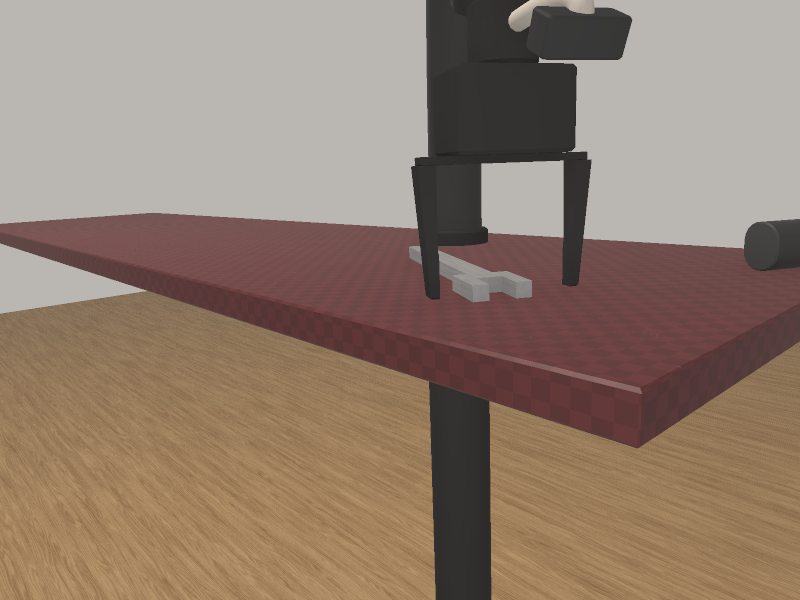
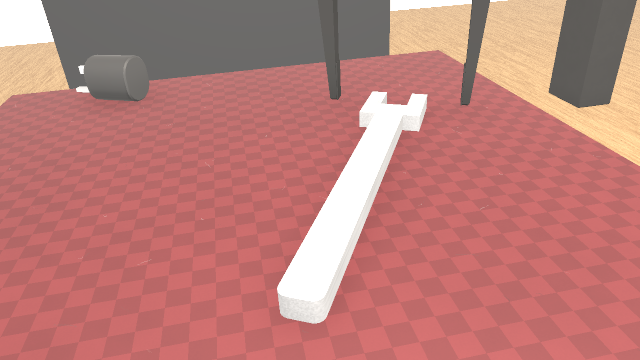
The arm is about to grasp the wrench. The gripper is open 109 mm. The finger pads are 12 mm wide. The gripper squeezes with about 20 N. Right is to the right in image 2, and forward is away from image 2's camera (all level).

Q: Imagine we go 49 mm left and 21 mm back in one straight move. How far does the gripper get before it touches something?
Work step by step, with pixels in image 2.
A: Path of the gripper's tip: (398, 100) to (345, 111)
Height above the table: 6 mm to 6 mm
After 38 mm, a finger hits the wrench at (424, 101).
Answer: About 38 mm
